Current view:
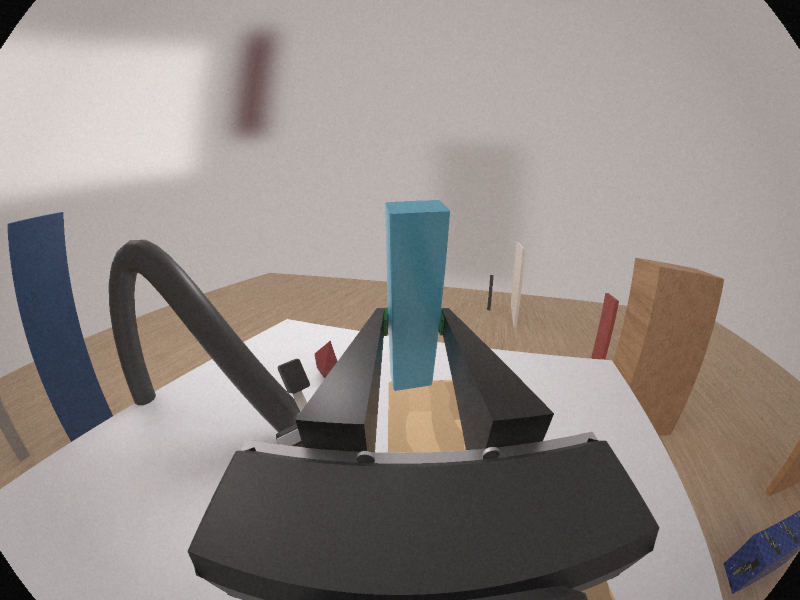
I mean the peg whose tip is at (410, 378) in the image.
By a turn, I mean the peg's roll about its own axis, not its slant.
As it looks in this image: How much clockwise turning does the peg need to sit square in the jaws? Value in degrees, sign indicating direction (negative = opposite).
10
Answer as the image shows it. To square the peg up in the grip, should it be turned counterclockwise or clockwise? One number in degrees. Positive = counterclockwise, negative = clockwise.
-10
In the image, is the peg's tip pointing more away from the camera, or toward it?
Away
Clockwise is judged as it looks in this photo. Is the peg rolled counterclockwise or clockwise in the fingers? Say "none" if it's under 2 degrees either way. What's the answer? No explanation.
Counterclockwise
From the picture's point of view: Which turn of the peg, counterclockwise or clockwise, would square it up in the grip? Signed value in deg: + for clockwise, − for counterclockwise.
10
